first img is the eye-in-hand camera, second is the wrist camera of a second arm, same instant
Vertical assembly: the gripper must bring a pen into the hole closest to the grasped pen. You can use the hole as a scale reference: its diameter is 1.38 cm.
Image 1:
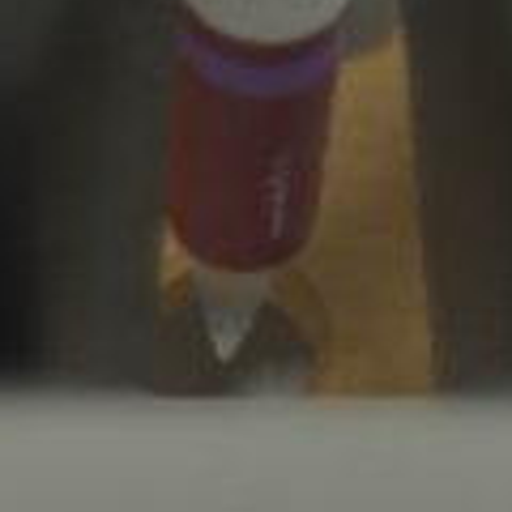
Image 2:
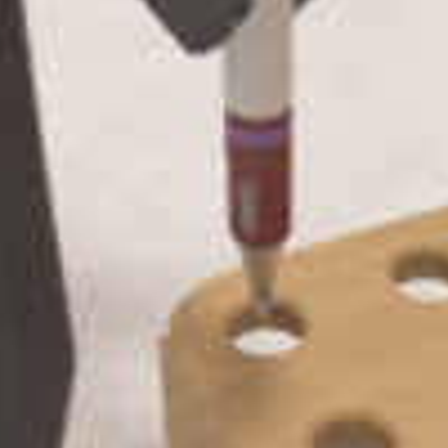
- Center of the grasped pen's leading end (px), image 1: (224, 354)
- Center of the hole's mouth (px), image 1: (226, 339)
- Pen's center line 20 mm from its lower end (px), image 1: (238, 220)
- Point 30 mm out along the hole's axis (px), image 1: (212, 168)
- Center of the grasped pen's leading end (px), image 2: (262, 317)
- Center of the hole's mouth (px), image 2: (266, 322)
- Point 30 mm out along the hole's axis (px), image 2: (263, 180)
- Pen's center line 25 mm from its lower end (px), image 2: (260, 214)
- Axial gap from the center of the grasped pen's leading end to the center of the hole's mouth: 0.2 mm
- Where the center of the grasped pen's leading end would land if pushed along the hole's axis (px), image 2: (262, 318)
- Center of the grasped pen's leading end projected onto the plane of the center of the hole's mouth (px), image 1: (225, 355)

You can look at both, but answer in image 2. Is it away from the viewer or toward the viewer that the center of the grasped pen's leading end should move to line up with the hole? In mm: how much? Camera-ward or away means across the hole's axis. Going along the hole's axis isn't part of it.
1.0 mm toward

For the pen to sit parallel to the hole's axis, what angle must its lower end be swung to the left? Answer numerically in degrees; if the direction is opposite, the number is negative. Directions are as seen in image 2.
0

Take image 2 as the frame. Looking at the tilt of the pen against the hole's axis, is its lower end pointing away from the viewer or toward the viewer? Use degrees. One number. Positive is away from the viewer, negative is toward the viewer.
7

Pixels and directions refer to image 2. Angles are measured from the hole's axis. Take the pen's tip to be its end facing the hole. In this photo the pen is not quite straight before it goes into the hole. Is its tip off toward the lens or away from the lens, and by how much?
Away from the lens, 7°

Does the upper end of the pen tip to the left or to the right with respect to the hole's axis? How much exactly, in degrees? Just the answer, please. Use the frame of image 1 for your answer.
5° right

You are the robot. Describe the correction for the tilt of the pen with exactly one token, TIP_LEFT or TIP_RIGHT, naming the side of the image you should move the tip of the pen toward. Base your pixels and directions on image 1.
TIP_RIGHT
